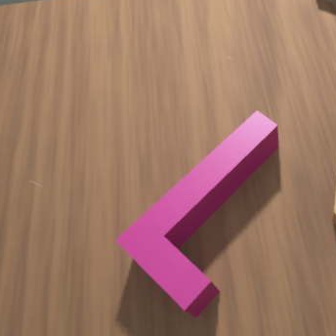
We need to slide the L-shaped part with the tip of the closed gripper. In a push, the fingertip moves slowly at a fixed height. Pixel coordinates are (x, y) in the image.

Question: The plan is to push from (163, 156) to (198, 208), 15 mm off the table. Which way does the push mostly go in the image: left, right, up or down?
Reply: down

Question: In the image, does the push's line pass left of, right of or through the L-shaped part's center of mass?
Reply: Through it

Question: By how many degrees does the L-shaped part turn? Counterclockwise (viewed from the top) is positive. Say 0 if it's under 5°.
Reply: 0
